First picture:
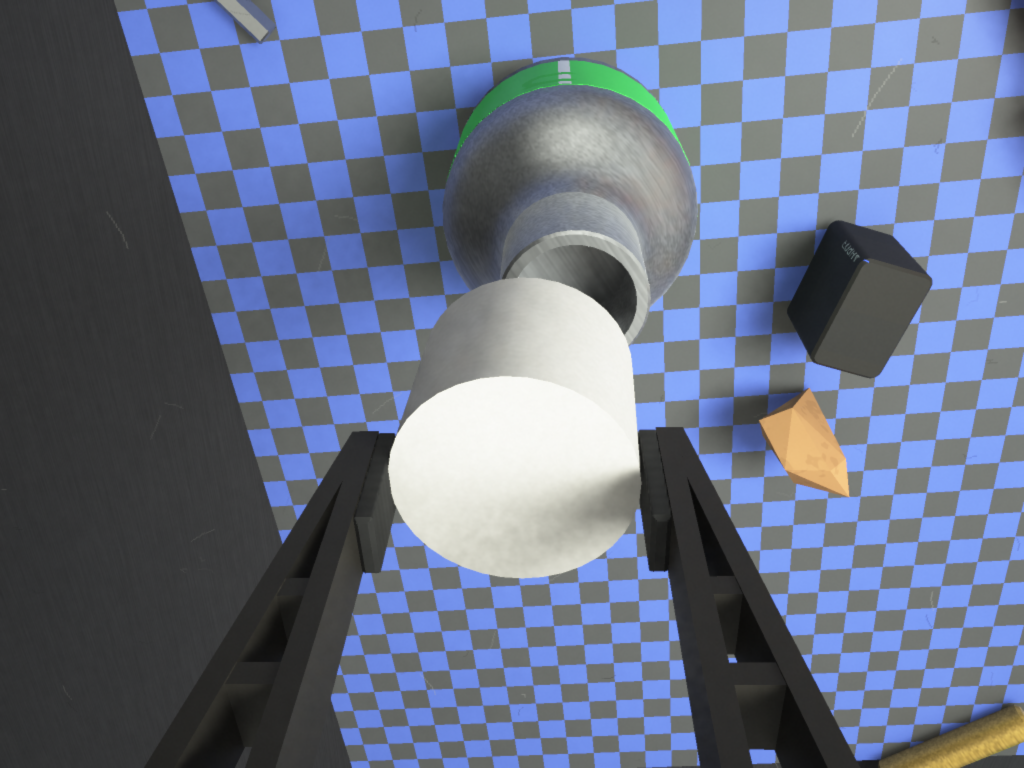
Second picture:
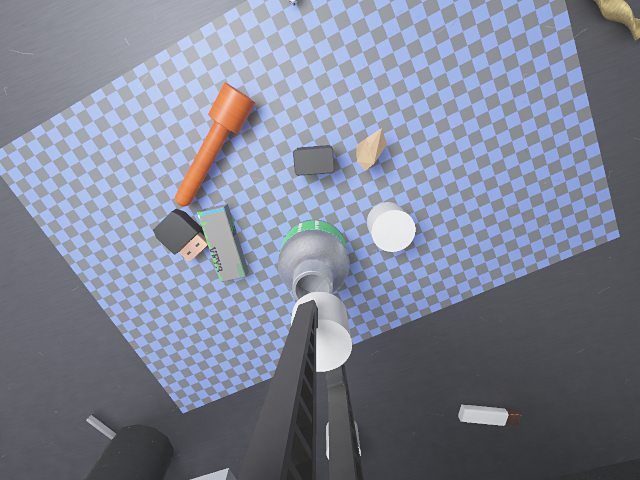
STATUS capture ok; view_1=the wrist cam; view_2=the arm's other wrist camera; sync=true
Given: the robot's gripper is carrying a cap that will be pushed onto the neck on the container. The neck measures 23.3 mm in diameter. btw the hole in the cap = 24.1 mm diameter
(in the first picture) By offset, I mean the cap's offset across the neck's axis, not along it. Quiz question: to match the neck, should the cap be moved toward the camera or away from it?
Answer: Toward it
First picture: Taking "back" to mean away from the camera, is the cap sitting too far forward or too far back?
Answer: too far back
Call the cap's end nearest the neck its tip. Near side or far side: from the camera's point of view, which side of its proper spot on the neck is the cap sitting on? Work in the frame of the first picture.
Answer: Far side
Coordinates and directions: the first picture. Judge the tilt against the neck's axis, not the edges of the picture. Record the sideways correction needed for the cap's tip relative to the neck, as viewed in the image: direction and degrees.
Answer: Left, 2°
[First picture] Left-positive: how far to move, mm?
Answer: -6.7 mm
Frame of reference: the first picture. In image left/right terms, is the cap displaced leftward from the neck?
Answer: Yes
